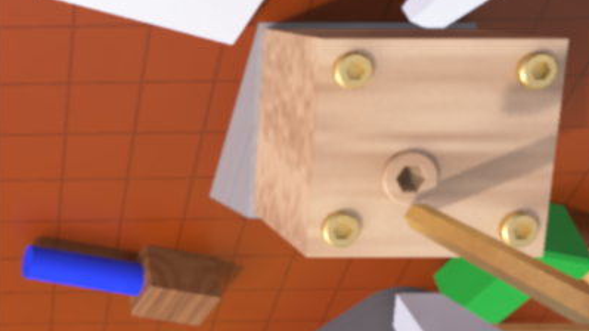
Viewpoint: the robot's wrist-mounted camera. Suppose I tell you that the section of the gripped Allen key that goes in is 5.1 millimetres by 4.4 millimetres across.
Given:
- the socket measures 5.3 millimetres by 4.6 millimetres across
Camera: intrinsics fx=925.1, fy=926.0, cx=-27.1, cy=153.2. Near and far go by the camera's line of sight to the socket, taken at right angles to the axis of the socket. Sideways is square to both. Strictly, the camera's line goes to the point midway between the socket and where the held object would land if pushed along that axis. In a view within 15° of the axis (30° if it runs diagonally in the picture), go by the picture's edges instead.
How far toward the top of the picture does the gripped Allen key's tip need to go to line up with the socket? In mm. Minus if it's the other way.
5.3

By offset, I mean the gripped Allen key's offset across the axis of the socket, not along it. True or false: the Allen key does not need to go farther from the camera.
True

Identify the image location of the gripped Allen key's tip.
(417, 215)

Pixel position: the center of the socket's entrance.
(411, 179)

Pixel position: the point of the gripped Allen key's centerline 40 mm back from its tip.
(556, 290)

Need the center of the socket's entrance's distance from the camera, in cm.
18.4 cm

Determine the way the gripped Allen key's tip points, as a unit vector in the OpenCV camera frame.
[0.00, -0.19, 0.98]

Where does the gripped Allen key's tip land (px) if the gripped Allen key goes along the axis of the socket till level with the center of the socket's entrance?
(409, 211)
